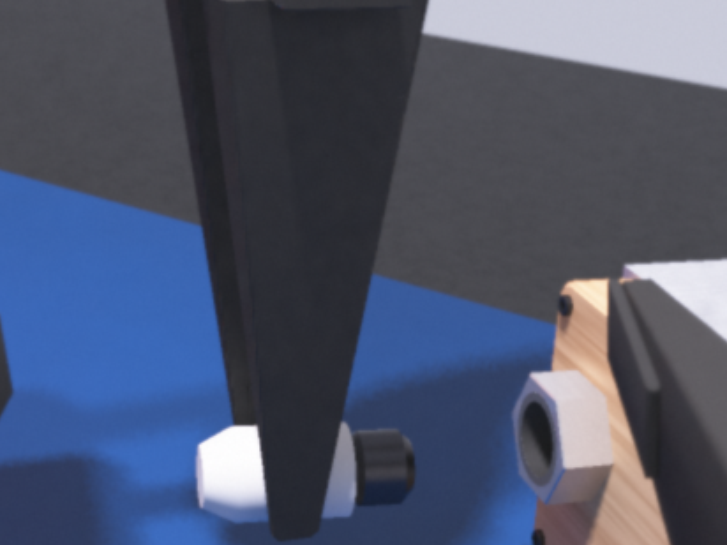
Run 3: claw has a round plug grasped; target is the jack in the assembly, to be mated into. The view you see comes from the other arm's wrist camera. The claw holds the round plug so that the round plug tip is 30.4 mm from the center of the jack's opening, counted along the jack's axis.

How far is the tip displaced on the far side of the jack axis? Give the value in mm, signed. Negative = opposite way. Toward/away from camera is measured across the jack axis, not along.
1.3

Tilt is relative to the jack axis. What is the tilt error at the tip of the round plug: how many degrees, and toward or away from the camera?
5° toward the camera

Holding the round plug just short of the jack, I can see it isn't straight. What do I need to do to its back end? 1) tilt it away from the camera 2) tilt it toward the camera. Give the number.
2

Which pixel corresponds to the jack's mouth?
[536, 439]

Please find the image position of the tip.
[408, 466]

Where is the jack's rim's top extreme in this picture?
[533, 401]

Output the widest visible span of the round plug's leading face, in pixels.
52 px

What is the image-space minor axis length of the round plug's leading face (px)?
13 px

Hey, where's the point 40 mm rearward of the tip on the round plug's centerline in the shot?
[225, 475]

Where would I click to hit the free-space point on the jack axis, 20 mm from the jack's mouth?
[453, 446]

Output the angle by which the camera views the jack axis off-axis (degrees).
66°

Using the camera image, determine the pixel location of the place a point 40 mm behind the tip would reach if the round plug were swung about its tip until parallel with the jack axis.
[228, 482]

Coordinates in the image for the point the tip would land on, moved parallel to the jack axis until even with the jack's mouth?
[536, 454]

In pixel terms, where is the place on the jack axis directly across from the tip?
[409, 450]

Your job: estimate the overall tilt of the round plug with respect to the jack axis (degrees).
5°
